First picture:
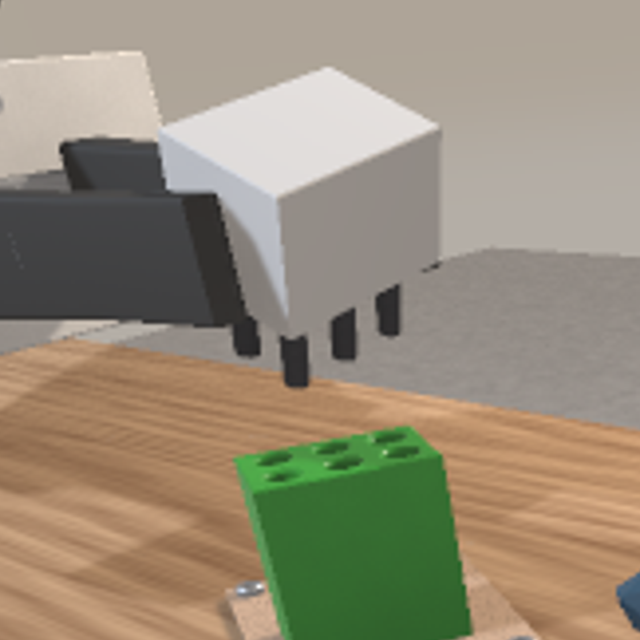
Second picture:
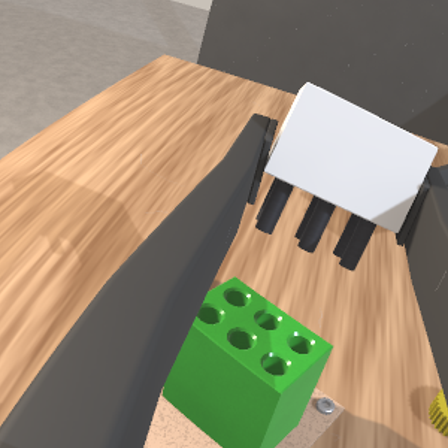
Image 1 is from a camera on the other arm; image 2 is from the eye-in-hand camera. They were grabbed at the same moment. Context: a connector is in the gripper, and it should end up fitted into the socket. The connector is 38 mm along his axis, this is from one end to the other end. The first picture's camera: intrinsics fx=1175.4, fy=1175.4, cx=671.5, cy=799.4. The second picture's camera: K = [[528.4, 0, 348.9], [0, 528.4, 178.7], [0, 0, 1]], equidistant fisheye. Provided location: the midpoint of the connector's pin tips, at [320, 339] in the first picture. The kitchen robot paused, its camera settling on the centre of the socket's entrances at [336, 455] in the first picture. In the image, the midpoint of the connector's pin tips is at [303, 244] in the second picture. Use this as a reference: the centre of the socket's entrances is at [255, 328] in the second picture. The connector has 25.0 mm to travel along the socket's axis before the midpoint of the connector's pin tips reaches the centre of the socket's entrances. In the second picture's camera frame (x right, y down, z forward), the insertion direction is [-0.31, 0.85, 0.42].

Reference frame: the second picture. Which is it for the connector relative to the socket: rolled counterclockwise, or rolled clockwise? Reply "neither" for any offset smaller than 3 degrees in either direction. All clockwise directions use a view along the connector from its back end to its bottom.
Counterclockwise

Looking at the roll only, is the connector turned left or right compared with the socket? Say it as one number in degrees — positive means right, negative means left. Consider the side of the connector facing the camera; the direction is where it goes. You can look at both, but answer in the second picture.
32

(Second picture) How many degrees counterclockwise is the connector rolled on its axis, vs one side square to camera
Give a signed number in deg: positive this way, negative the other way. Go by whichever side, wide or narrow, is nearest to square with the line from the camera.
9

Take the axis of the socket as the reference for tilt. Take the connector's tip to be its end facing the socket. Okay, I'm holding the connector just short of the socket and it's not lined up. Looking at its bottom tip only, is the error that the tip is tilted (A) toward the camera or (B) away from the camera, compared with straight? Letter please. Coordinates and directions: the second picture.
A

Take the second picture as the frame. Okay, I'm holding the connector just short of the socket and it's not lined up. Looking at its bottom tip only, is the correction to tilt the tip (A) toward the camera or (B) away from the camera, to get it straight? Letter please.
B

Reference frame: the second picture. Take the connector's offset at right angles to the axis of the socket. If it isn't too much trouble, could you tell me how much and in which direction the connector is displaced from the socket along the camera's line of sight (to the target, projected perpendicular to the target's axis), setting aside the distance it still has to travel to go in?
11.1 mm away from the camera

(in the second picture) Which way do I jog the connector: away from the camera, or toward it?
toward

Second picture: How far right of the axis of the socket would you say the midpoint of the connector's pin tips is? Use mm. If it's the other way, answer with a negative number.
5.4

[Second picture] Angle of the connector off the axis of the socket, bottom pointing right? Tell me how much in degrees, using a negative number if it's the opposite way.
-7

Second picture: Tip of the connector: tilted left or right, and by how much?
Left by 7°

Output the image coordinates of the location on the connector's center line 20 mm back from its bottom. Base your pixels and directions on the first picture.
[312, 236]

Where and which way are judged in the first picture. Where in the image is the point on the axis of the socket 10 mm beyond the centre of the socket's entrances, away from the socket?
[325, 406]

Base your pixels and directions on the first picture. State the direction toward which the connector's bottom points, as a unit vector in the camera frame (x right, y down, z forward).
[-0.17, 0.58, 0.80]

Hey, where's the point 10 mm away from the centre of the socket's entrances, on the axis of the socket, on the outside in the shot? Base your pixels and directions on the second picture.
[263, 303]

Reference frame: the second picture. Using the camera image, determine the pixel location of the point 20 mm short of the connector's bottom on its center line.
[335, 177]

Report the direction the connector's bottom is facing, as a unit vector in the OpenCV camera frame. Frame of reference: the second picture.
[-0.43, 0.90, 0.02]

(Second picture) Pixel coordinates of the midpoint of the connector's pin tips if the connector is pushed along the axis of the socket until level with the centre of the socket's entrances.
[281, 310]

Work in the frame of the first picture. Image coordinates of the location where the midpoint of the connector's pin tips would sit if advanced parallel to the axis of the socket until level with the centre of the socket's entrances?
[349, 471]

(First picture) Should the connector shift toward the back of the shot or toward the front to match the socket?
Toward the back

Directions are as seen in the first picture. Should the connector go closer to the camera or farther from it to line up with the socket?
Farther
